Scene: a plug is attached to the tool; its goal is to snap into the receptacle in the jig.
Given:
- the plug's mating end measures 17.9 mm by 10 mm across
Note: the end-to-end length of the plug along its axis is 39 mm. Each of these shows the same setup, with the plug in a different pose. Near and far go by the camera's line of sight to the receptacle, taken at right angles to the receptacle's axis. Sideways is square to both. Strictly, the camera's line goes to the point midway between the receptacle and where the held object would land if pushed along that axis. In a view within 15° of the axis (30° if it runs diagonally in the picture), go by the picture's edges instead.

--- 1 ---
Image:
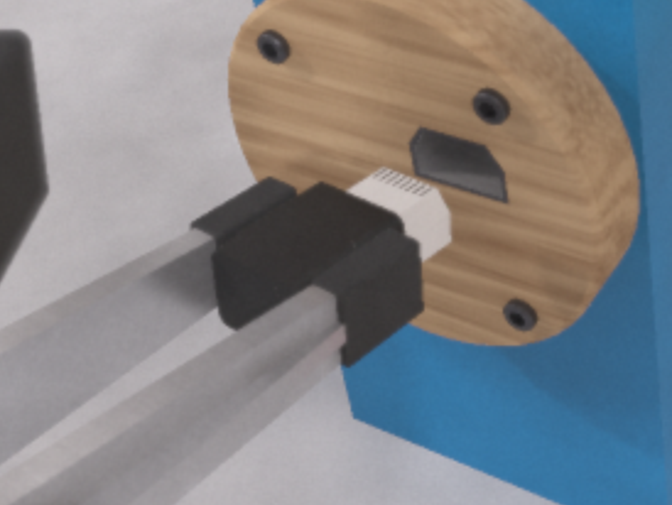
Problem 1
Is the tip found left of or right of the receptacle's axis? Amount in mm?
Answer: left, 1.5 mm
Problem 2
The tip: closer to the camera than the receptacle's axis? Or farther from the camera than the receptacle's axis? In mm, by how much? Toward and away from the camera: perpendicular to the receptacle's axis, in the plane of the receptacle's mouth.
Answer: farther, 2.7 mm
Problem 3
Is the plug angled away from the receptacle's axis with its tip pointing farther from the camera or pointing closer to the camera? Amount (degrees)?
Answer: farther, 3.8°
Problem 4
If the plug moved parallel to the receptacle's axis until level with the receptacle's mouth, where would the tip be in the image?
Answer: (444, 164)
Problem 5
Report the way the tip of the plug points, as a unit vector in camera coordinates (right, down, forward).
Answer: [0.62, -0.35, 0.70]
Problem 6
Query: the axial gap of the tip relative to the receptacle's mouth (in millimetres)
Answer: 11.1 mm

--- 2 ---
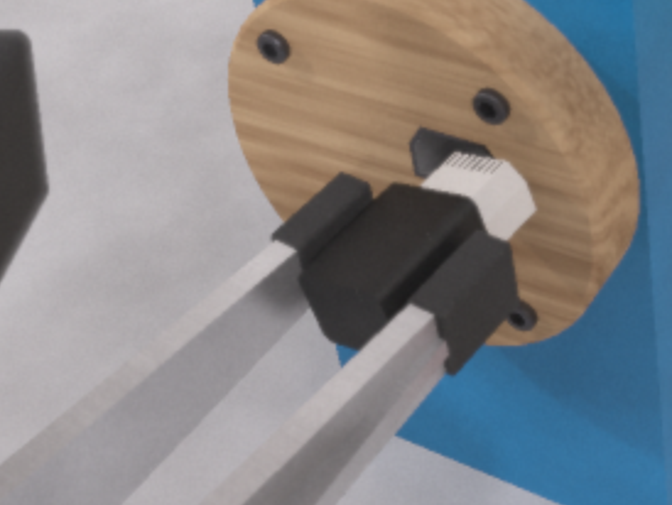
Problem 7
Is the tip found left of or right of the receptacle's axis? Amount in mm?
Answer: right, 6.5 mm
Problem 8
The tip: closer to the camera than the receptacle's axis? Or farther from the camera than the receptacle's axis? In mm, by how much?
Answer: closer, 5.9 mm
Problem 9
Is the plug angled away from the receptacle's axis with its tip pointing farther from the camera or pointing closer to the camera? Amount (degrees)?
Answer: closer, 4.5°
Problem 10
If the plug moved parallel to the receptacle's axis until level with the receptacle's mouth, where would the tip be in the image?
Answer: (496, 171)
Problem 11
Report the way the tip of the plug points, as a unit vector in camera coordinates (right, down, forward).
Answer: [0.60, -0.52, 0.61]
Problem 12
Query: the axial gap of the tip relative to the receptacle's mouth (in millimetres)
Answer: 2.4 mm
